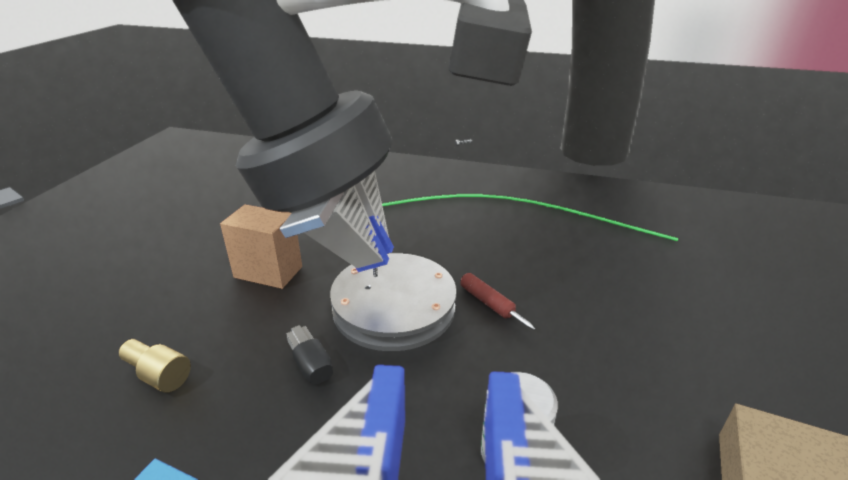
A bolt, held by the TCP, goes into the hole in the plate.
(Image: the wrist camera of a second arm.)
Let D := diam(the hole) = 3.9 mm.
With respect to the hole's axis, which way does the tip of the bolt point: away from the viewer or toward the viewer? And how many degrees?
Hard to tell from this view: probably between 24° toward and 16° away. A closer look or another angle would help.
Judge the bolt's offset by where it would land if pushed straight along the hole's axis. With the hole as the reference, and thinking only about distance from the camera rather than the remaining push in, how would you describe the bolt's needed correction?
Further from the camera
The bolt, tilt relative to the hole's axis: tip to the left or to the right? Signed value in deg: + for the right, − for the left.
0
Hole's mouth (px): [367, 287]
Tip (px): [375, 276]
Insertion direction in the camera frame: [-0.01, 0.84, 0.55]
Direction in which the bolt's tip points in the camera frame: [0.00, 0.83, 0.56]
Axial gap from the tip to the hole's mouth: 11.7 mm
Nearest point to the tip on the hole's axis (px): [366, 272]
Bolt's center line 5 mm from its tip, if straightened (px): [375, 269]
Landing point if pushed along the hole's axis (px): [376, 291]
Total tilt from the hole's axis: 1°
